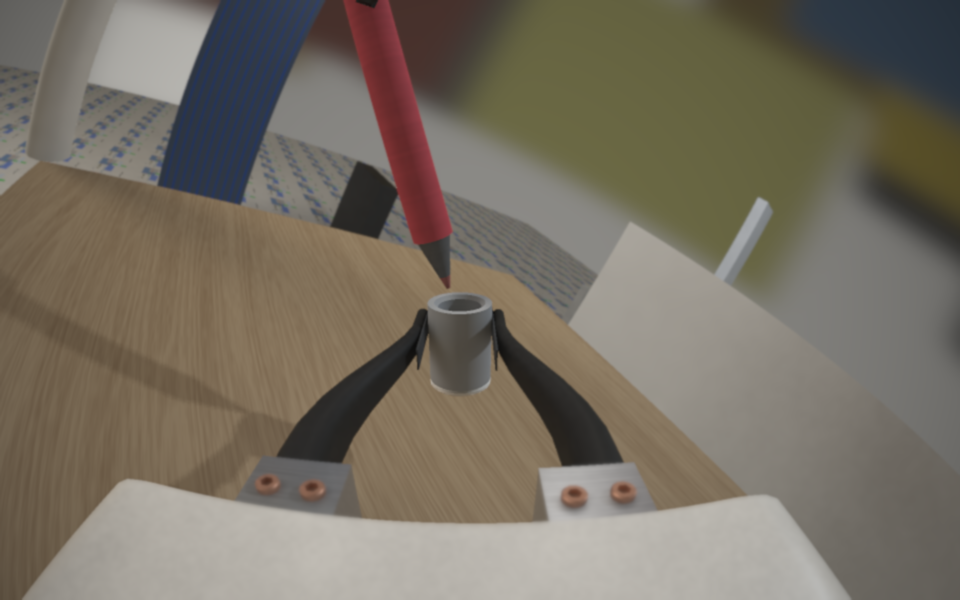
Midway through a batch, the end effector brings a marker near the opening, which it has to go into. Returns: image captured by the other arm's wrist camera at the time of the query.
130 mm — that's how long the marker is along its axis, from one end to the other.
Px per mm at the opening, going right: 2.7
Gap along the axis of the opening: 3 mm
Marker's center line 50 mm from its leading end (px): [411, 162]
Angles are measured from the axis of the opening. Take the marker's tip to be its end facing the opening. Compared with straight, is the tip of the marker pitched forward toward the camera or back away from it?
The tip is pitched back away from the camera.
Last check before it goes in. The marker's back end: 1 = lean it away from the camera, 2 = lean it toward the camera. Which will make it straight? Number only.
1
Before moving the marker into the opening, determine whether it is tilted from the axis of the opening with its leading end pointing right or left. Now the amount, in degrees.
Right, 15°
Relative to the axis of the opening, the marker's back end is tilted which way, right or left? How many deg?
Left, 15°
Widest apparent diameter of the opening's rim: 44 px
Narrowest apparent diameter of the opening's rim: 15 px
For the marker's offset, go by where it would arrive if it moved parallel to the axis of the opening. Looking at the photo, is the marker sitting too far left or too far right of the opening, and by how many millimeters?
Too far left, 4 mm
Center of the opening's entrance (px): [459, 302]
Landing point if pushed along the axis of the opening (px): [448, 294]
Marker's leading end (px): [448, 288]
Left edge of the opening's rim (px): [438, 302]
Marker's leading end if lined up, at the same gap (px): [459, 295]
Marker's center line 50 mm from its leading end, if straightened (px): [447, 157]
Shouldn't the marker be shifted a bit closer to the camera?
Yes
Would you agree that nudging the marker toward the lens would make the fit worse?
No
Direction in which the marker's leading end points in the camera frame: [0.25, 0.89, 0.38]
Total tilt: 15°
